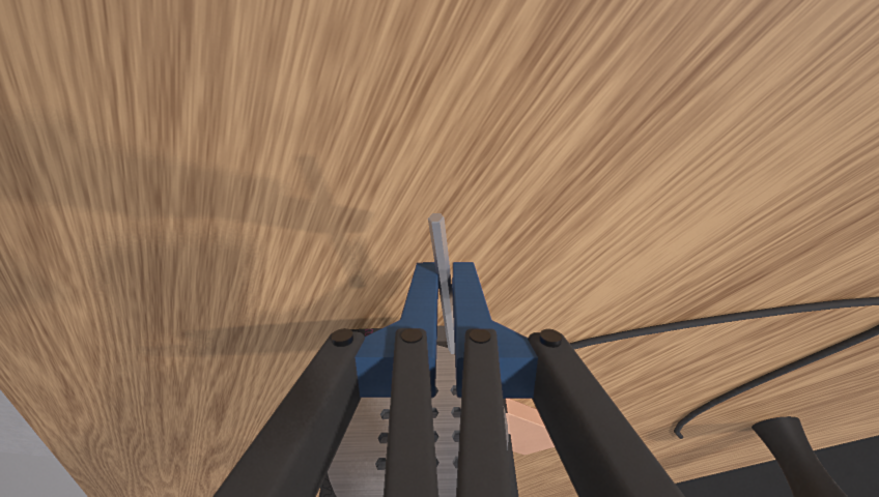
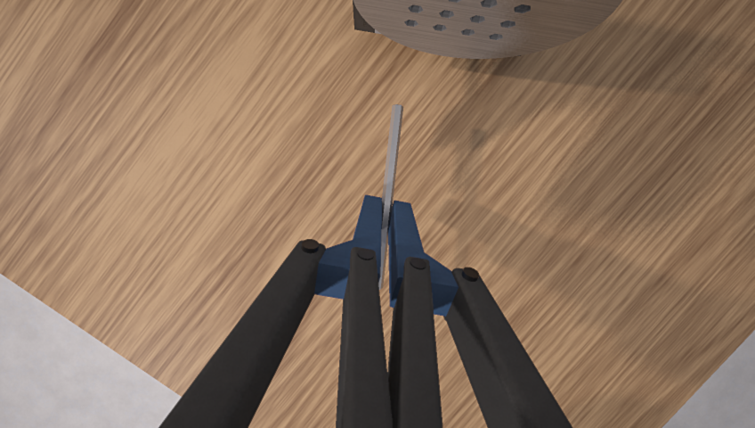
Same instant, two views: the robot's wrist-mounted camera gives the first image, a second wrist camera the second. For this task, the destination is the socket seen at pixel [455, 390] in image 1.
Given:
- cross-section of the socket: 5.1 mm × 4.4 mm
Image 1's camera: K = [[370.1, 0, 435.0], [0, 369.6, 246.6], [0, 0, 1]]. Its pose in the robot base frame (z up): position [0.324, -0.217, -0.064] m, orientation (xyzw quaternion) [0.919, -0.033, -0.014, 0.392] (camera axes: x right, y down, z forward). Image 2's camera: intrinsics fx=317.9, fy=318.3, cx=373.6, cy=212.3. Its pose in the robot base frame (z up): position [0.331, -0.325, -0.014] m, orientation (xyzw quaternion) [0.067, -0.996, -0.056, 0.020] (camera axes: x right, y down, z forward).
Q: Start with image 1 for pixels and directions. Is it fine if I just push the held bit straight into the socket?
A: No. Move the held bit 5.0 mm toward the camera. Then slide it straight in.
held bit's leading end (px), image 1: (453, 349)
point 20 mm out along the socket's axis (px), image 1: (454, 369)
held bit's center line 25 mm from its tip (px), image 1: (449, 315)
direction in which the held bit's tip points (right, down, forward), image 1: [0.10, 0.69, 0.72]
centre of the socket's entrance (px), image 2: (411, 23)
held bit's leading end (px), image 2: (397, 105)
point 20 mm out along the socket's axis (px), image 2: (402, 82)
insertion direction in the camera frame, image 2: [0.14, -0.98, -0.11]
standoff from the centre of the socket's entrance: 27.2 mm
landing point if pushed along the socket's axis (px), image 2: (408, 29)
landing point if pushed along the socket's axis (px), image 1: (455, 379)
